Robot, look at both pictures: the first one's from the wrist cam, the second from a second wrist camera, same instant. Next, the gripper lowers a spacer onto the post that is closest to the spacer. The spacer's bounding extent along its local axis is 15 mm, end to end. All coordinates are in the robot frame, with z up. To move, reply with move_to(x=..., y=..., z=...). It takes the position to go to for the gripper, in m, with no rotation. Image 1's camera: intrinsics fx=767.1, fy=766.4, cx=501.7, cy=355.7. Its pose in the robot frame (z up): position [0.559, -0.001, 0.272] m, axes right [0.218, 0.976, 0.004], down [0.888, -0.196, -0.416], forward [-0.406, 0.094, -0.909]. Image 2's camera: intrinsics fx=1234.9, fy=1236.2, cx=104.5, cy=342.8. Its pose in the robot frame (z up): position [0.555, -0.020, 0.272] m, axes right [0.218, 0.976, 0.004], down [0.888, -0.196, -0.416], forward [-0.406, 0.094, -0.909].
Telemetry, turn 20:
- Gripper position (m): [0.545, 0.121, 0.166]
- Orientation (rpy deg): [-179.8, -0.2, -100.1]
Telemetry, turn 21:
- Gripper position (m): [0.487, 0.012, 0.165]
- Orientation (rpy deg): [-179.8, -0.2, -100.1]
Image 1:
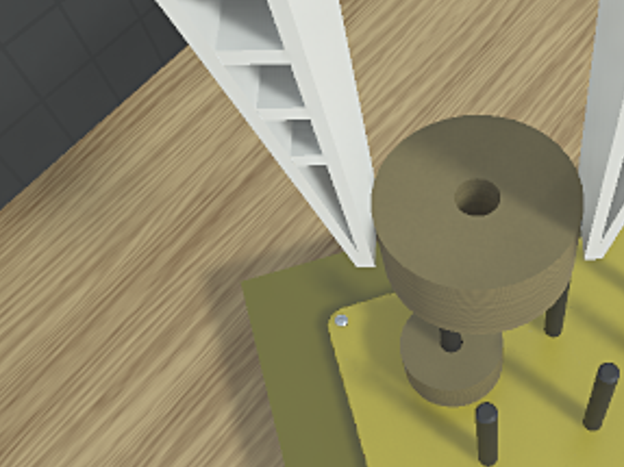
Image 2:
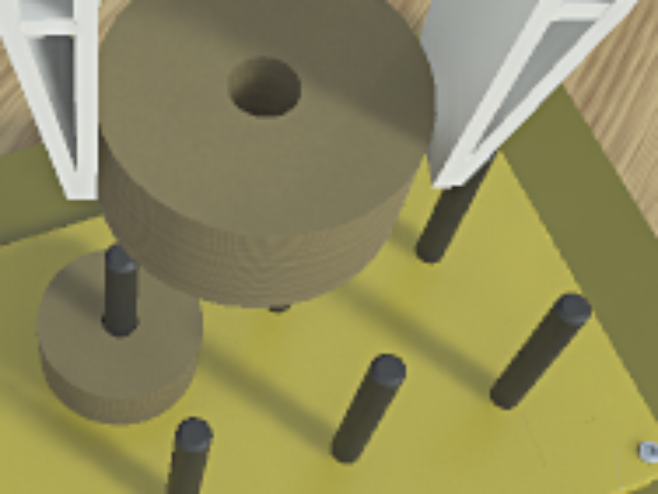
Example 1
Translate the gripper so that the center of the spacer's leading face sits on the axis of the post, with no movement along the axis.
move_to(x=0.487, y=0.012, z=0.165)

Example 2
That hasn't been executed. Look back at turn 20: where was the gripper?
[0.545, 0.121, 0.166]

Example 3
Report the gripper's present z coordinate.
0.165 m
